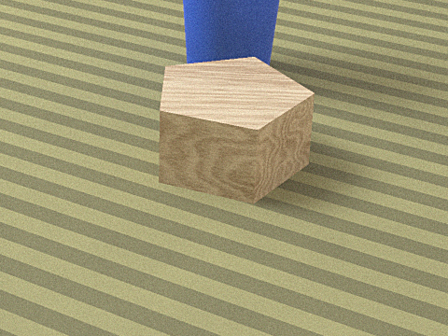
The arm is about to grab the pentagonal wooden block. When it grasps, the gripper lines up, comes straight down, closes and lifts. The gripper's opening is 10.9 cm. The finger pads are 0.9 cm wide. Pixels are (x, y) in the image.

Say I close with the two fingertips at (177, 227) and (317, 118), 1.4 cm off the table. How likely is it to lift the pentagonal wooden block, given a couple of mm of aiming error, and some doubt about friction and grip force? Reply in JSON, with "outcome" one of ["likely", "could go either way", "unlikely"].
{"outcome": "could go either way"}
